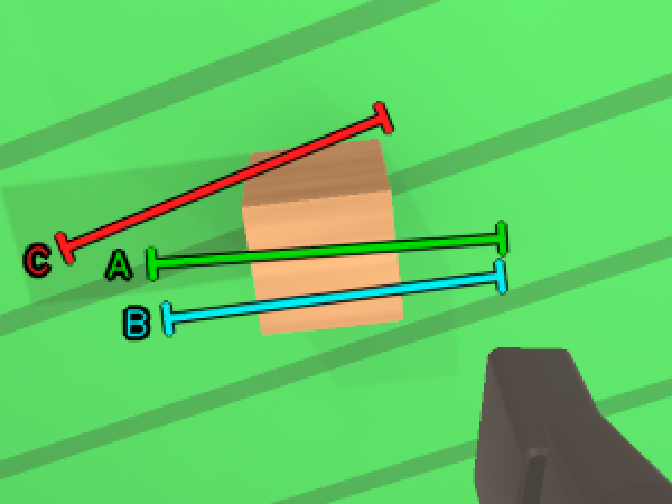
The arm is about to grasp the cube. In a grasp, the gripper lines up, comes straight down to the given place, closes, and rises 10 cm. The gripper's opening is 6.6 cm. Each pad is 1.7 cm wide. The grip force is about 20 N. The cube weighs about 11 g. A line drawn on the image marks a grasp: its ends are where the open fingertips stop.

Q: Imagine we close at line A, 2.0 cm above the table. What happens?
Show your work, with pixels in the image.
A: Open fingertips: (152, 263) and (502, 238)
Way in: clear.
The fingers overlap it by 0.7 cm from their tips.
Width at the pads: 2.6 cm
Once gripped, the pads press on it head-on.
Weight: about 11 g
Center of mass: (322, 232), 0.1 cm horizontally from the middle of where it's gripped
The pads can hold that.
Answer: It's held firmly, and lifts cleanly.
